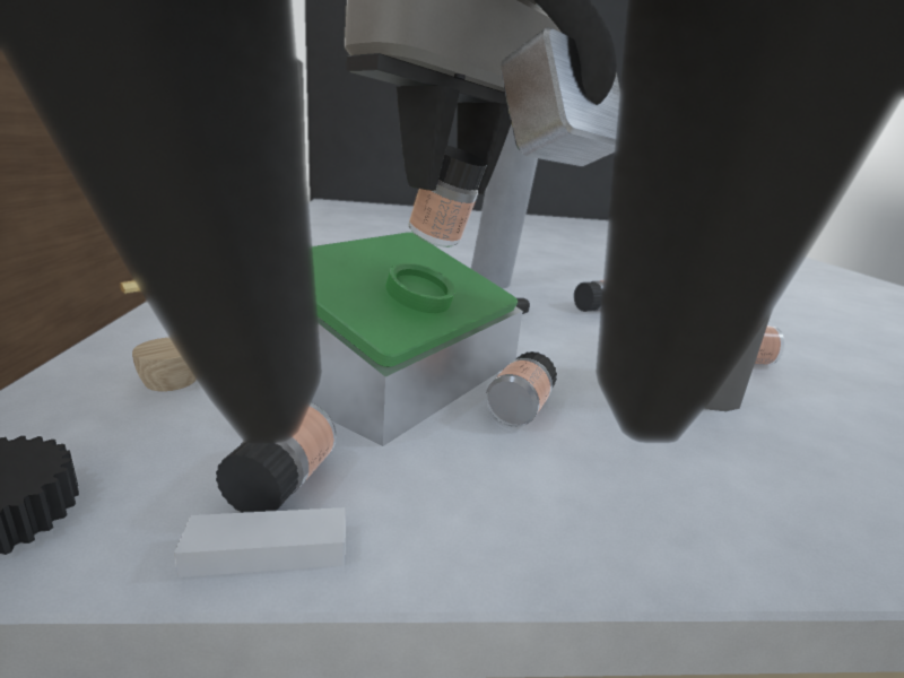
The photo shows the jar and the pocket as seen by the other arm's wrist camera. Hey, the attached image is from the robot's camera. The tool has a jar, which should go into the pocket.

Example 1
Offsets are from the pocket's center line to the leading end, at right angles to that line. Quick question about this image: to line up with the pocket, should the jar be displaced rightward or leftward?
It should be displaced rightward.

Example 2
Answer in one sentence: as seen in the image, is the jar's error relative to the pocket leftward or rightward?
Its error is leftward.

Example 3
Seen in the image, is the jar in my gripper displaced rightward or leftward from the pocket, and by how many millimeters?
Leftward, 2.8 mm
